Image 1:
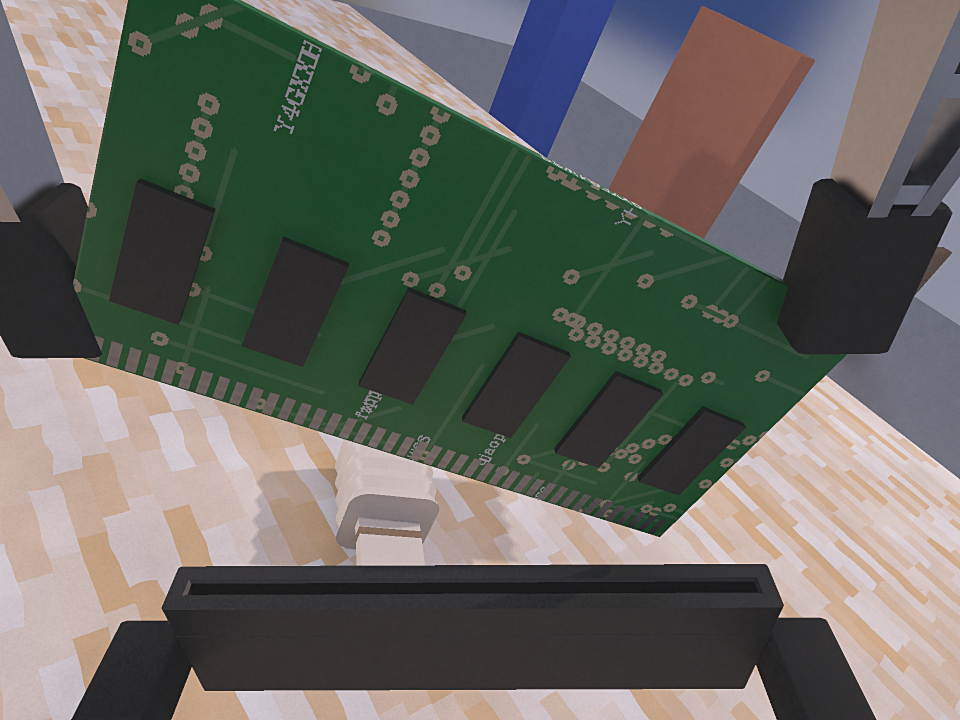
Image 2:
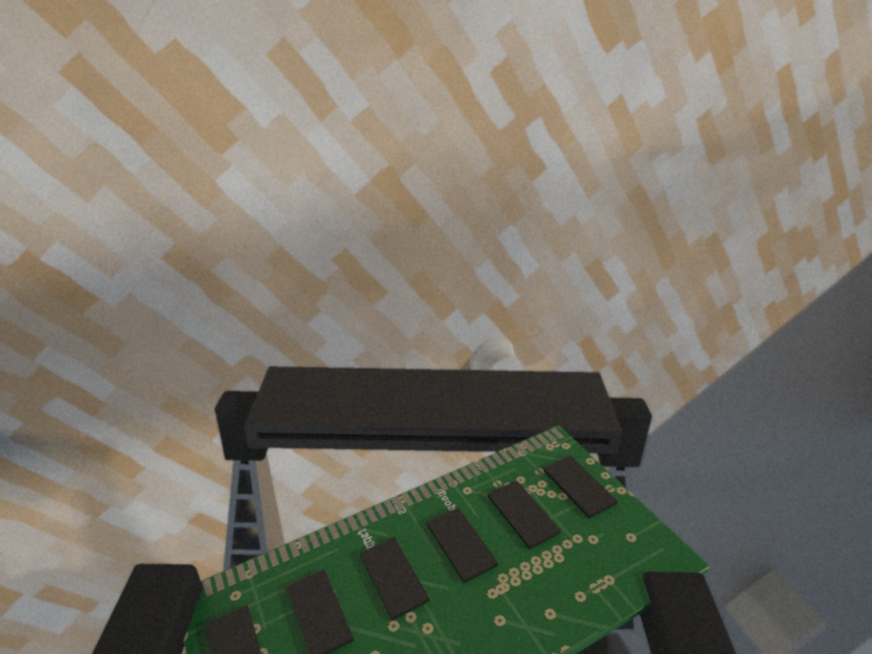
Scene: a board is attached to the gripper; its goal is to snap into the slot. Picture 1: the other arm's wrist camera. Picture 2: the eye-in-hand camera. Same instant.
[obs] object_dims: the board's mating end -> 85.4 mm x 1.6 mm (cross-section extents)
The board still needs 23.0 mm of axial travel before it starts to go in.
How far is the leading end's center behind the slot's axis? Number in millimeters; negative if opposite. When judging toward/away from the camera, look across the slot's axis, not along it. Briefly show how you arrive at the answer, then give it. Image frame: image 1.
Image 1: leading end at [407, 455], slot at [472, 586]
Image 2: leading end at [391, 499], slot at [433, 439]
Let g be the gap along the axis, d the offset away from image 1's camera, and s the offset to the right in image 1
s ≈ -8.1 mm
In image 1 it looks 16.9 mm out along the axis: 0.56 g + 0.83 d + 0.06 s = 16.9
In image 2 it looks 12.3 mm out along the axis: 0.69 g - 0.73 d - 0.06 s = 12.3
Solving: g = 22.9 mm, d = 5.5 mm
So: 5.5
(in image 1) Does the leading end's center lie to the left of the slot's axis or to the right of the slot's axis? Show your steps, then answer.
Leading end at [407, 455], slot at [472, 586]
Gap along the axis ≈ 23.0 mm
Pushed straight in, it lands at [418, 560]
Its miss has a component of 52.7 px to the left
Scale that way ≈ 6.53 px/mm
Offset = 52.7 / 6.53 = 8.1 mm
So: left
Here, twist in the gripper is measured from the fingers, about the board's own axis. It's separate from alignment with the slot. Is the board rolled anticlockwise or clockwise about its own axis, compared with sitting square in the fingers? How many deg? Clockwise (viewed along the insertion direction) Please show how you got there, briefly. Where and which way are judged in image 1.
Across its leading end, its midline runs from [82, 354] to [647, 530]
Square in the fingers, that would run from [94, 338] to [652, 547]
So it's rolled about 5° anticlockwise
So: 5° anticlockwise
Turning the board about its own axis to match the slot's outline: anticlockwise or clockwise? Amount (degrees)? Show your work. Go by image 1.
Across its leading end, its midline runs from [82, 354] to [647, 530]
Matched to the slot, that would run from [93, 340] to [651, 545]
So it's rolled about 4° anticlockwise
So: 4° clockwise
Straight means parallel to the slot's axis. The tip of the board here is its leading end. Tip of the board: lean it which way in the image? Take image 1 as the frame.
Right
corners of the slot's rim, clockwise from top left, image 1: [202, 581], [743, 579], [747, 590], [197, 593]
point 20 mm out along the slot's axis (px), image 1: [470, 496]
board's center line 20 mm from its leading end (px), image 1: [476, 347]
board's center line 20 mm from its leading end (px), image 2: [436, 574]
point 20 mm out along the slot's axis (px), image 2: [432, 504]
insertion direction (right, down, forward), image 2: [0.01, -0.54, 0.84]
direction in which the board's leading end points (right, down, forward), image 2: [-0.47, -0.46, 0.76]
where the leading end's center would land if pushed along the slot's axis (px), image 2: [398, 424]
